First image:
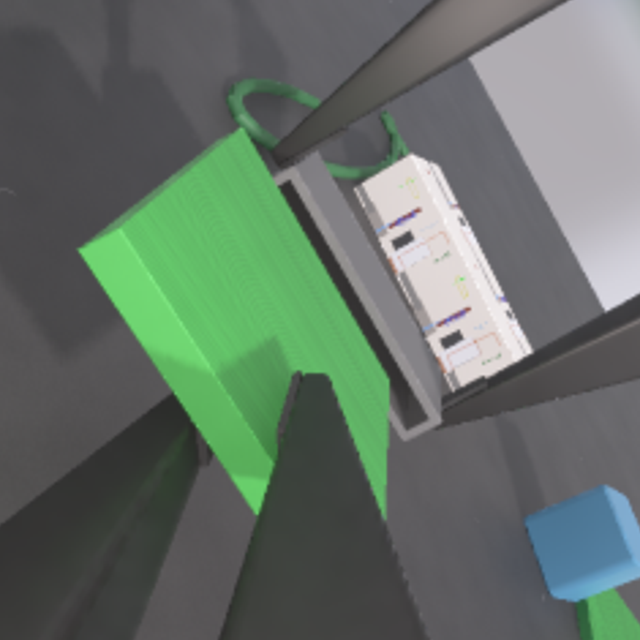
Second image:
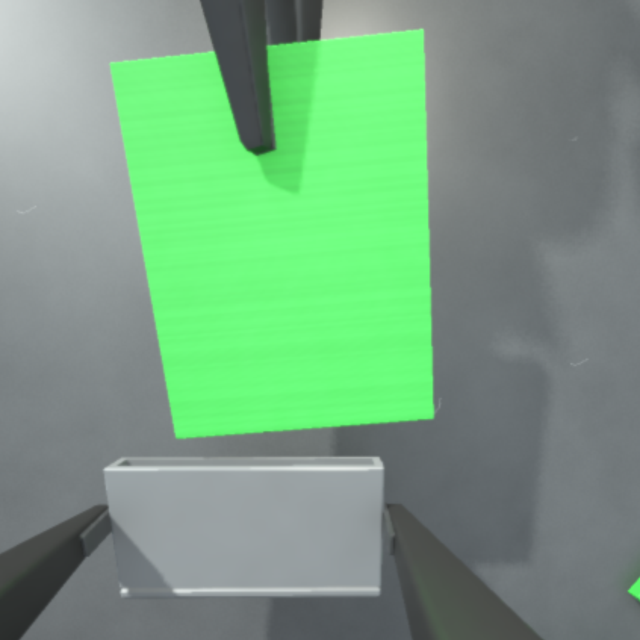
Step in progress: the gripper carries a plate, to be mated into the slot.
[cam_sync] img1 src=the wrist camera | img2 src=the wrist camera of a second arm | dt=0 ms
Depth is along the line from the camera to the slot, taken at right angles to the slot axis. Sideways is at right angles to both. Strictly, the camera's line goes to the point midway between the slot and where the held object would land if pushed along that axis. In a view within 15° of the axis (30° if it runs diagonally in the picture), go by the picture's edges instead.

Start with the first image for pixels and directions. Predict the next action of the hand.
Swing the plate's back end 4° to the left and 3° nearer to the camera, pivoting on its leading end. Shift the plate 13.1 mm to the right and 8.0 mm further from the camera. Then slide it straight in.
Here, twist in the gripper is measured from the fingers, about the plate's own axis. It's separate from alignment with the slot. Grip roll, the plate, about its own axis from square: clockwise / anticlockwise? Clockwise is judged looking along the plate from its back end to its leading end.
Anticlockwise
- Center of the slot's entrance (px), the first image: (350, 309)
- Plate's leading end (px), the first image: (308, 266)
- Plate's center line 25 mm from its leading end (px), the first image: (294, 304)
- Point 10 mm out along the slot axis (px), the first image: (345, 322)
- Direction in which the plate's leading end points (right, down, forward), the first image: [0.01, -0.33, 0.94]
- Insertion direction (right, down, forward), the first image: [0.05, -0.26, 0.96]
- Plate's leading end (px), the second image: (304, 426)
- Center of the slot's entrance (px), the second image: (247, 462)
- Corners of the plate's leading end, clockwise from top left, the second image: (176, 439), (183, 434), (429, 414), (433, 419)
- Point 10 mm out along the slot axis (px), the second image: (245, 425)
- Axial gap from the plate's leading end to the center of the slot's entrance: 9.4 mm
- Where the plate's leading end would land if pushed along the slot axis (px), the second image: (305, 461)
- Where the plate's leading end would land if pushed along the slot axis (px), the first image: (314, 256)
